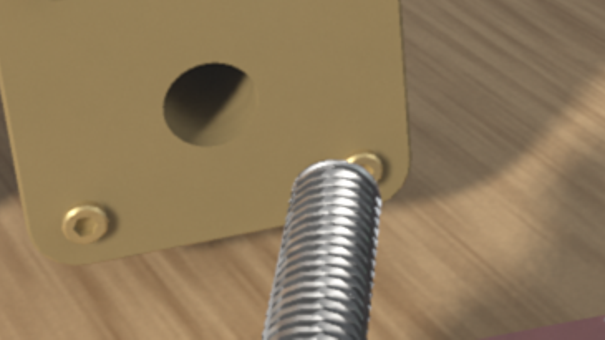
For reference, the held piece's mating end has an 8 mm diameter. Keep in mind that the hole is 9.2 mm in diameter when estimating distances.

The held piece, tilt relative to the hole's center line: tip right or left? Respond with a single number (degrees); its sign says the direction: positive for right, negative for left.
16
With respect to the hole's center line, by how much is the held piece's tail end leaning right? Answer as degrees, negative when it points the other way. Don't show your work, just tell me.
-16
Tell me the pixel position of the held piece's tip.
(336, 195)
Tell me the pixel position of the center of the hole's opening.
(211, 105)
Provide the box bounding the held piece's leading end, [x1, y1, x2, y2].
[292, 158, 380, 231]
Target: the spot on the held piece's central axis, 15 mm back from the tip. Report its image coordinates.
(319, 310)
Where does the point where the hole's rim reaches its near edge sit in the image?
(198, 65)
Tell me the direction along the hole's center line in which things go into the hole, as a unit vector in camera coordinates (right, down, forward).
[-0.28, -0.36, 0.89]
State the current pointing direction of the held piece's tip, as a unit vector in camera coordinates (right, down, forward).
[0.00, -0.41, 0.91]
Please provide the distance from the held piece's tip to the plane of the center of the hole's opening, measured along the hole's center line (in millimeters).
19.5 mm
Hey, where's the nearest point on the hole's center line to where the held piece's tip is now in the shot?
(238, 216)
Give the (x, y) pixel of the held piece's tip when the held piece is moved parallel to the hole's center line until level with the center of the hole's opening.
(298, 88)
